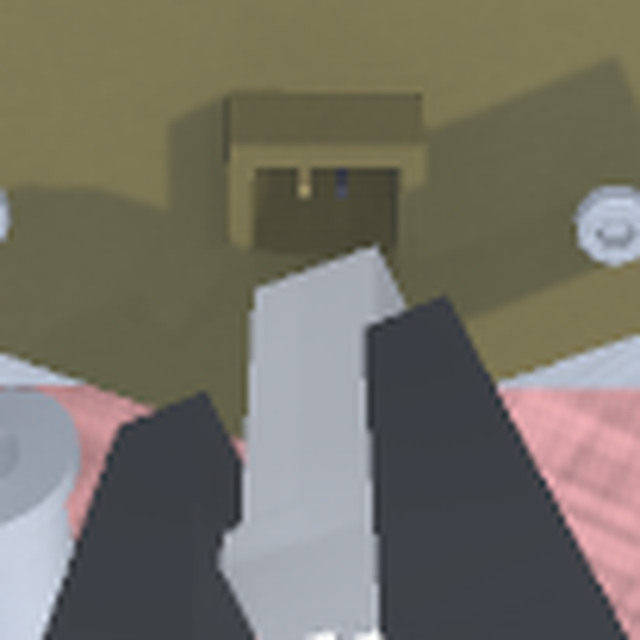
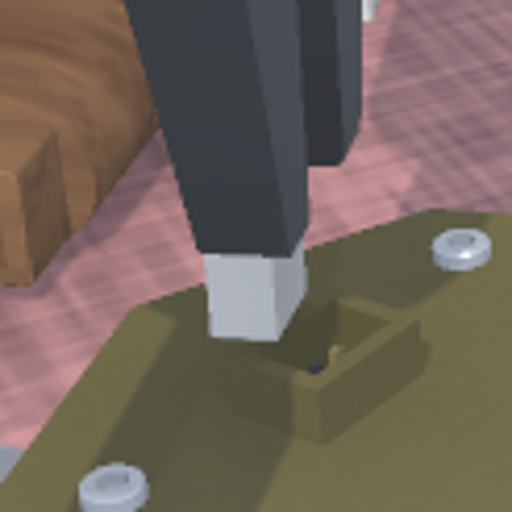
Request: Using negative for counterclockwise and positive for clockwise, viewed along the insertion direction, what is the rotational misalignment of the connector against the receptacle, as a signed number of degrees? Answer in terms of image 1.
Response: -26°
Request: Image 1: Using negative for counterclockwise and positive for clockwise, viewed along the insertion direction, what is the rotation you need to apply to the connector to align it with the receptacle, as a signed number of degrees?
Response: +26°
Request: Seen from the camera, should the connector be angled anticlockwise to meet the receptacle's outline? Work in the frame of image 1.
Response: No
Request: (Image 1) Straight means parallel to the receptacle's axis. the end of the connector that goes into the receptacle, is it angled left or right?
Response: right
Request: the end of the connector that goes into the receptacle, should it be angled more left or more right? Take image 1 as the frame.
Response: left
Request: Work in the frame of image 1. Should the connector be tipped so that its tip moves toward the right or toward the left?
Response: Its tip should move toward the left.
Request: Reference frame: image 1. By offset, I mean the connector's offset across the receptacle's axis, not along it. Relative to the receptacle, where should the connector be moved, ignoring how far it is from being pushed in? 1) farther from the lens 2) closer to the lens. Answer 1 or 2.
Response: 2
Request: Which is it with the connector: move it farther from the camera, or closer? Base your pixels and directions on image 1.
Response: Move it closer to the camera, 5.1 mm.
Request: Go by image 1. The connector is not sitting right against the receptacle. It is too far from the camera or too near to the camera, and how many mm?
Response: Too far from the camera, by 5.1 mm.
